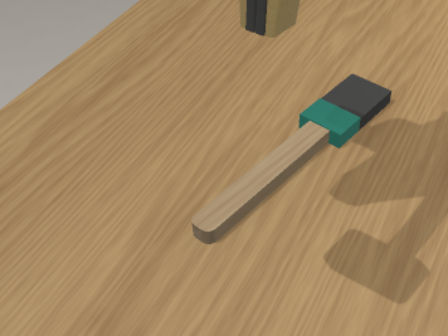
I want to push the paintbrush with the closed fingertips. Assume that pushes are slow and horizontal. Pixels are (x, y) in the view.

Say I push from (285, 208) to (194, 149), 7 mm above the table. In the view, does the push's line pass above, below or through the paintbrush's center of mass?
Below it

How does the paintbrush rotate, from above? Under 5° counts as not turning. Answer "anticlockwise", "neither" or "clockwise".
clockwise
